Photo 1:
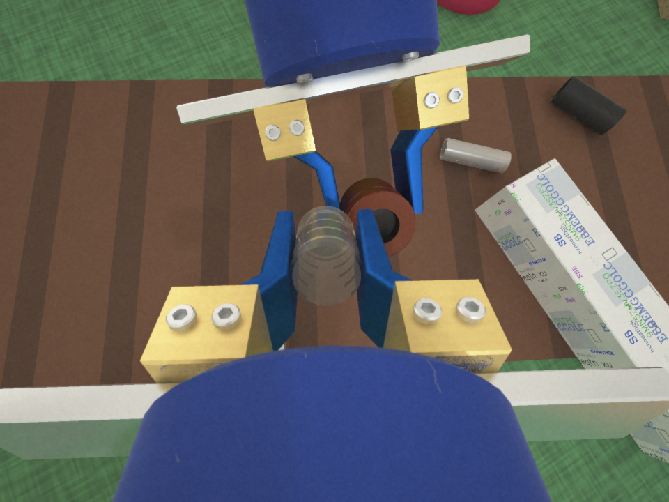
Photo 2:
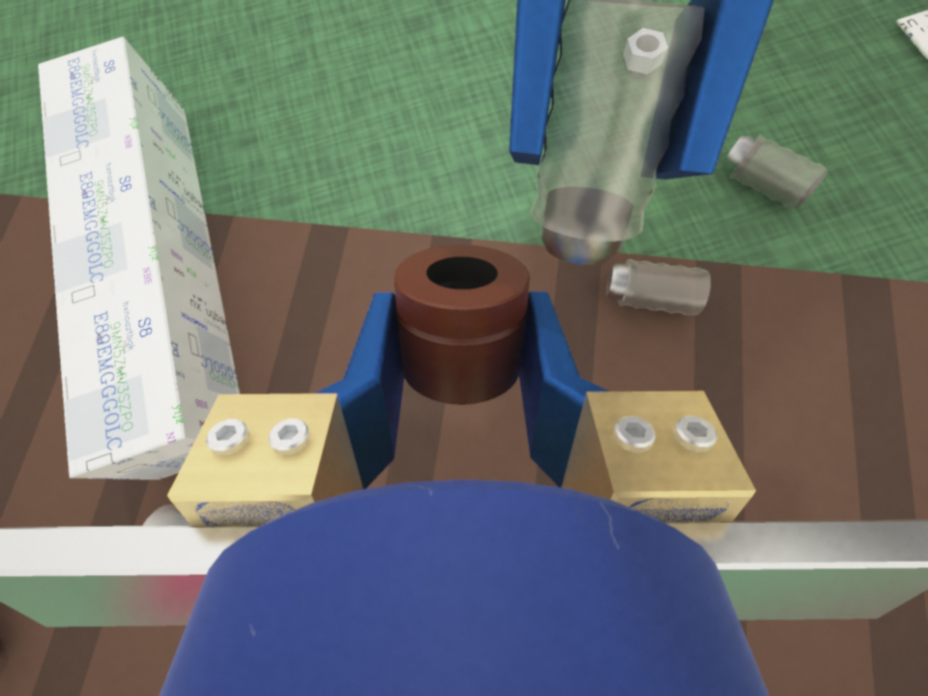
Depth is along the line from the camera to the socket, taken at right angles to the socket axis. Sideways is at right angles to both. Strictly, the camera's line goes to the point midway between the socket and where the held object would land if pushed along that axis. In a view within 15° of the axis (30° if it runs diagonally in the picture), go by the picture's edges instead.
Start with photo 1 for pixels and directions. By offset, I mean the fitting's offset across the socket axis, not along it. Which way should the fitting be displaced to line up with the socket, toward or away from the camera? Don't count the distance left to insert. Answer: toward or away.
away
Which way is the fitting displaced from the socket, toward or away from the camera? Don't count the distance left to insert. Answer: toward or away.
toward
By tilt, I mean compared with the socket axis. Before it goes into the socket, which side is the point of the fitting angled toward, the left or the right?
It's angled toward the right.
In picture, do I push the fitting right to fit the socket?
Yes
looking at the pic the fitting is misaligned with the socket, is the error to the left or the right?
to the left
